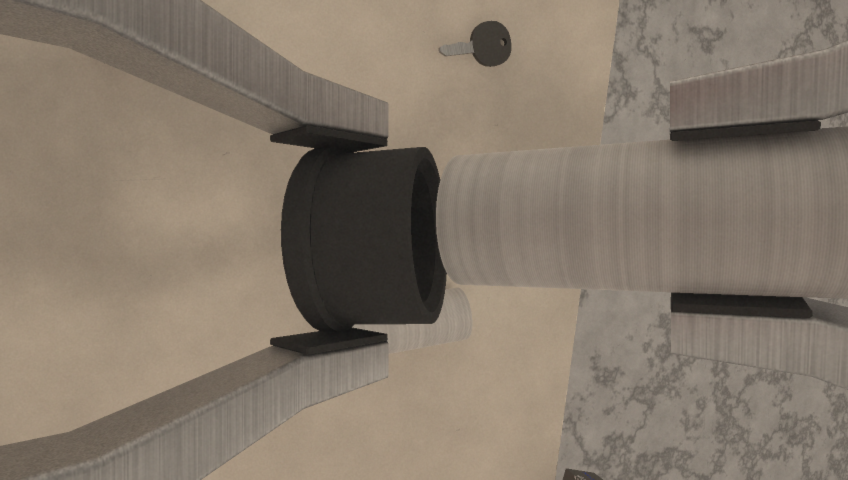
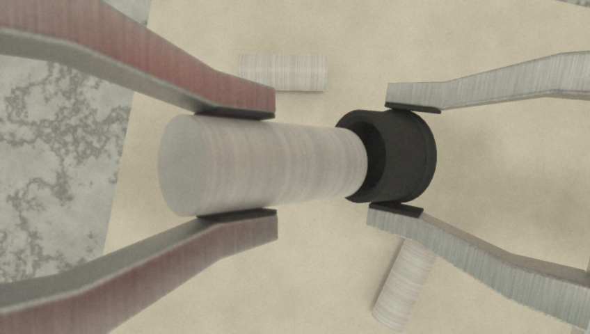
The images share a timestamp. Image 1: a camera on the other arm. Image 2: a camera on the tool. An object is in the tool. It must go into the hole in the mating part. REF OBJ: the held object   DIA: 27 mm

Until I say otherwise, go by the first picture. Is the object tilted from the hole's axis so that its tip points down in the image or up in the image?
up

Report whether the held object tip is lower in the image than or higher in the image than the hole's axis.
higher

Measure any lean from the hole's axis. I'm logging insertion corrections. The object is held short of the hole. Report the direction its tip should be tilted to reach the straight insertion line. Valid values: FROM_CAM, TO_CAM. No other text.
TO_CAM

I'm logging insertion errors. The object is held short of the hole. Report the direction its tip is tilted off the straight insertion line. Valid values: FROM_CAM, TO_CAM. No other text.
FROM_CAM

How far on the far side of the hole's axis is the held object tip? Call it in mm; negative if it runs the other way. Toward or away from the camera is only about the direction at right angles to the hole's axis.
3.0

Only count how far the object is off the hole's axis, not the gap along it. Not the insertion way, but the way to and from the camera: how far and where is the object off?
3.0 mm too far from the camera
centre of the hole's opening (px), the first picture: (430, 235)
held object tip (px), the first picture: (462, 220)
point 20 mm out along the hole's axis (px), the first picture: (528, 230)
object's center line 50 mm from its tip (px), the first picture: (737, 214)
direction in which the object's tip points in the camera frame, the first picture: [-0.90, 0.00, 0.43]
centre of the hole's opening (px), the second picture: (356, 156)
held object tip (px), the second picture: (338, 162)
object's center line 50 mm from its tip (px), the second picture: (231, 164)
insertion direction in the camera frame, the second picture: [0.84, -0.02, 0.54]
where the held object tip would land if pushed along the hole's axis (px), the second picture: (350, 162)
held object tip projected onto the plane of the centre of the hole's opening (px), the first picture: (432, 221)

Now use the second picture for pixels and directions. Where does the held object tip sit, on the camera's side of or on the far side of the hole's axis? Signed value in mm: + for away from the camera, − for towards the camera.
3.3

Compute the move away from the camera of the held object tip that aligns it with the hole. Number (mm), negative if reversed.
-3.3
